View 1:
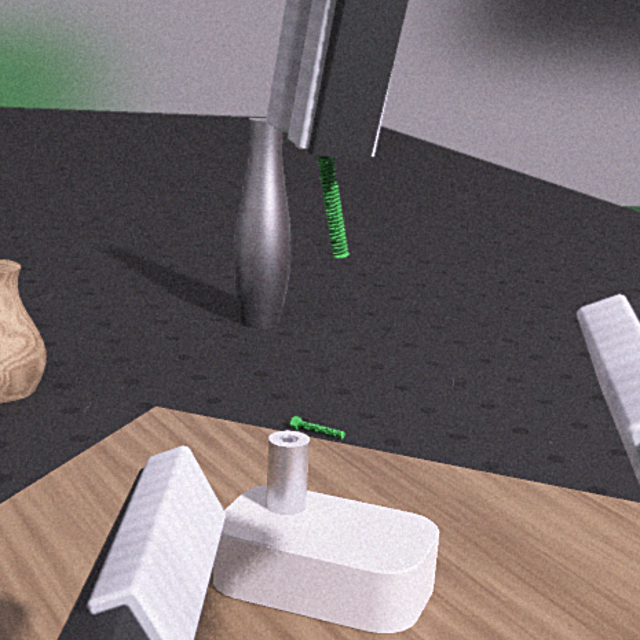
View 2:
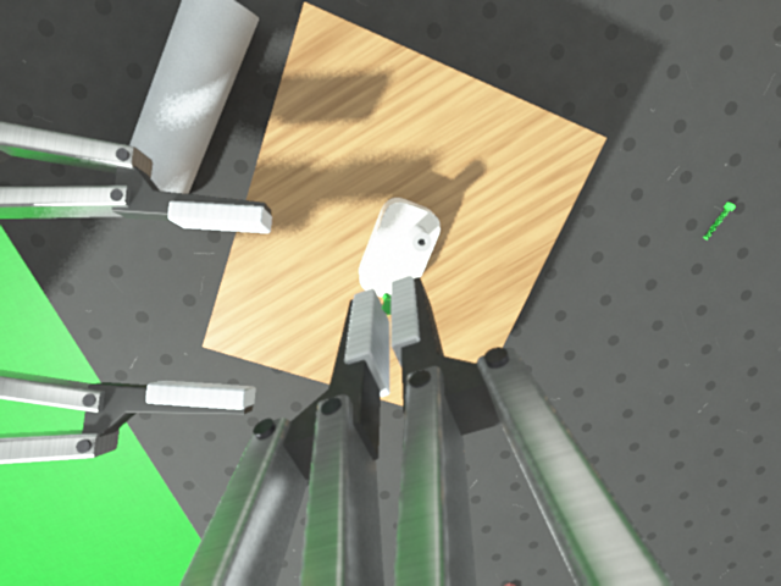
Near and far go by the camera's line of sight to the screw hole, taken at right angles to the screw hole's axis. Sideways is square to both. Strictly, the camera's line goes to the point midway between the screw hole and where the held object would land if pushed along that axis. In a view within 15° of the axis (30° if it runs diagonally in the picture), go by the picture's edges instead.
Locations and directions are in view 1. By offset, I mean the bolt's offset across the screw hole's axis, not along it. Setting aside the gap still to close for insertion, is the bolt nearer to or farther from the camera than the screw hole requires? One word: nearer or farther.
nearer
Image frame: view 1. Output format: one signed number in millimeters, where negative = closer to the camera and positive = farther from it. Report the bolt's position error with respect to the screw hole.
-18.2
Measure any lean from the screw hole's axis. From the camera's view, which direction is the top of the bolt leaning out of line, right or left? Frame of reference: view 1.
Left
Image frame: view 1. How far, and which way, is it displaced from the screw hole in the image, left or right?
7.9 mm right
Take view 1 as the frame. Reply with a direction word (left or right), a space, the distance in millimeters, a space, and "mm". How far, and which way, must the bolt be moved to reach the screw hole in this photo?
left 7.9 mm
